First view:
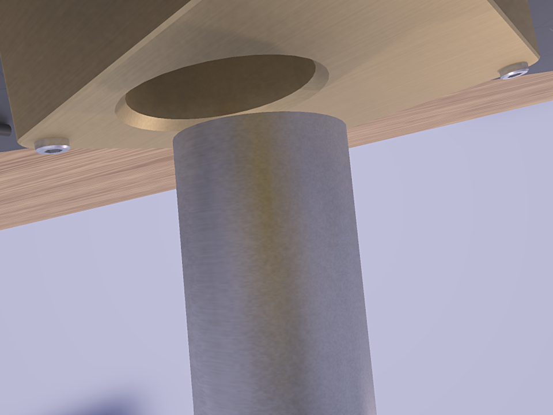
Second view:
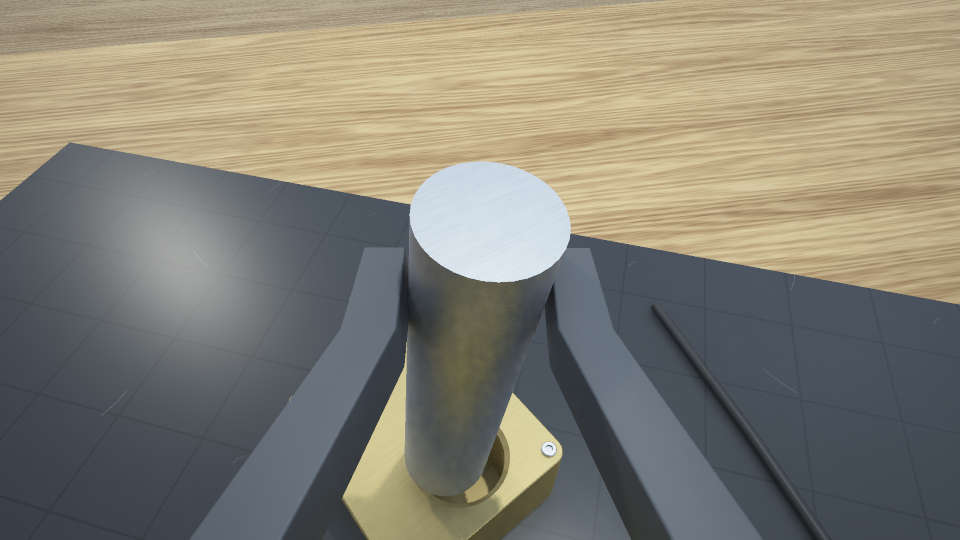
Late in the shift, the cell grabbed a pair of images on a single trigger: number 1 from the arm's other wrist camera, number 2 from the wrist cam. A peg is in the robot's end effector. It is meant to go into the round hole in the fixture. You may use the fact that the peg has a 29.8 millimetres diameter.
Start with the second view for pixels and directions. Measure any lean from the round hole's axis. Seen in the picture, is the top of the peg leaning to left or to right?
right

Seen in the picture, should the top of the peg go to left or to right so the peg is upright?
left

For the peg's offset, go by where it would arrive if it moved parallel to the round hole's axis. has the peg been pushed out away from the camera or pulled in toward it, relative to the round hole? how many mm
pulled in toward the camera, 2.0 mm

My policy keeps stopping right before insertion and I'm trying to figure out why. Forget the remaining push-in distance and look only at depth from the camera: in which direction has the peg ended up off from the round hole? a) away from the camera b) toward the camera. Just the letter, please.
b

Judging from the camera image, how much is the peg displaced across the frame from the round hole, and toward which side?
5.1 mm toward the left

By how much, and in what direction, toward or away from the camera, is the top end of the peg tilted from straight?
4° toward the camera

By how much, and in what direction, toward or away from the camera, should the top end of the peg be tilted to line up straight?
4° away from the camera

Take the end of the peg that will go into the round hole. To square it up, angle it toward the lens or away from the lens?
Toward the lens
